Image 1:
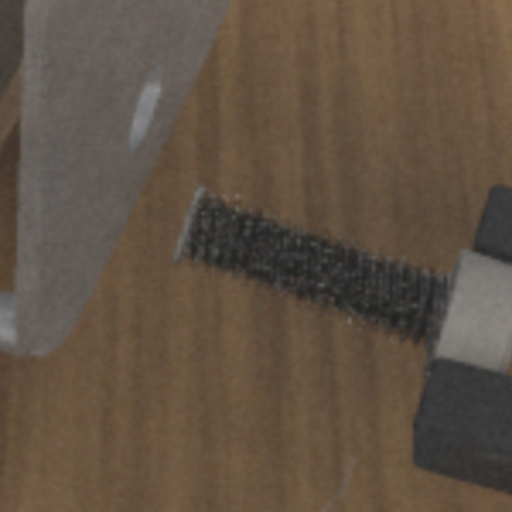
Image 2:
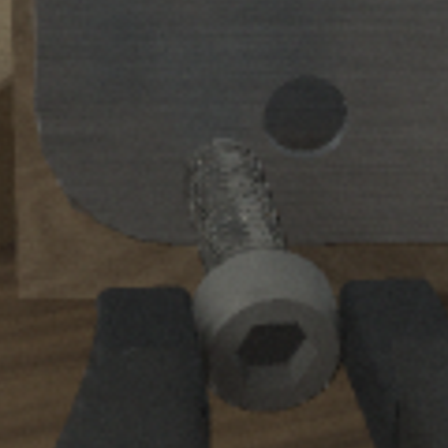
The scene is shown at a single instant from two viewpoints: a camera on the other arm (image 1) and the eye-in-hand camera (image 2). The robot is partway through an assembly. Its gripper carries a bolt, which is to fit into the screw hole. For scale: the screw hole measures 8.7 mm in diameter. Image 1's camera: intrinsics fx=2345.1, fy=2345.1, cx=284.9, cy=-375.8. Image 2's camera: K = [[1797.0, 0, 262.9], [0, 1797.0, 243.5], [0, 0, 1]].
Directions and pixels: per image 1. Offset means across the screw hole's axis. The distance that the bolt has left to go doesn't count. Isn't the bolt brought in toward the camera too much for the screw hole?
Yes
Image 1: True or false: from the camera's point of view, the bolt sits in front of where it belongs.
True
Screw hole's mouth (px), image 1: [146, 107]
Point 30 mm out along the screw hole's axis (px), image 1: [443, 205]
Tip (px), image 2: [221, 174]
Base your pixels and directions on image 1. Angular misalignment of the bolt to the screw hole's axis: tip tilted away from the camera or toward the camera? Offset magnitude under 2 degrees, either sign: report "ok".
Toward
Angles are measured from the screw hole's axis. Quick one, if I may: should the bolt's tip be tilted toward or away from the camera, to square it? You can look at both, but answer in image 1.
Away
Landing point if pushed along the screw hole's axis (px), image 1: [110, 197]
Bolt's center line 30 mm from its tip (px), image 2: [270, 342]
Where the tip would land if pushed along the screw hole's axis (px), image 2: [215, 147]
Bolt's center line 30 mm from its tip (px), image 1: [489, 330]
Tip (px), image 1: [185, 223]
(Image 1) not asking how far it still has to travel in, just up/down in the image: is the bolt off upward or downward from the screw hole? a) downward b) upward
a
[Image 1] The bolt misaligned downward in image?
Yes
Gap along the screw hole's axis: 7.6 mm
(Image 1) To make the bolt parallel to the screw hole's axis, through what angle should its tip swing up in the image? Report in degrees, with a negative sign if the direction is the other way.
-1
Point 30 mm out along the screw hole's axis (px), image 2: [348, 236]
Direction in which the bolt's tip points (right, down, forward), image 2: [-0.15, -0.49, 0.86]
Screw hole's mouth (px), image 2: [306, 118]
